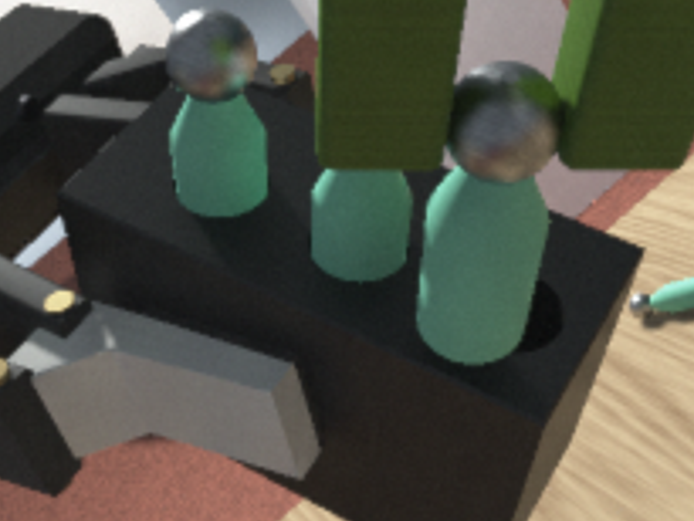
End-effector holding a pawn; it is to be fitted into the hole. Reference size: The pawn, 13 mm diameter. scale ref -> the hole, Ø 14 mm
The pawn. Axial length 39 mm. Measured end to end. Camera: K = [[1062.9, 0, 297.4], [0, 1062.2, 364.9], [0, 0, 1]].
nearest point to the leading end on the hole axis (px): (517, 283)
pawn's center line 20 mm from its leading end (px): (488, 211)
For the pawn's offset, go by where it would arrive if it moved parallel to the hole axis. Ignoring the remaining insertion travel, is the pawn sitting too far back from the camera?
No.
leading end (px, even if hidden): (470, 321)
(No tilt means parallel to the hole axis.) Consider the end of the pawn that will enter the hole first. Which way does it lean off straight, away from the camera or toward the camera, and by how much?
Away from the camera, 3°
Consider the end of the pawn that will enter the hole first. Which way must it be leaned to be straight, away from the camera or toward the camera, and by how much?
Toward the camera, 3°
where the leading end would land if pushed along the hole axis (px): (464, 348)
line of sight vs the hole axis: 41°
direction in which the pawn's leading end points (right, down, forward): [0.04, 0.55, 0.83]
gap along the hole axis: 5.4 mm
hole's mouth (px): (510, 310)
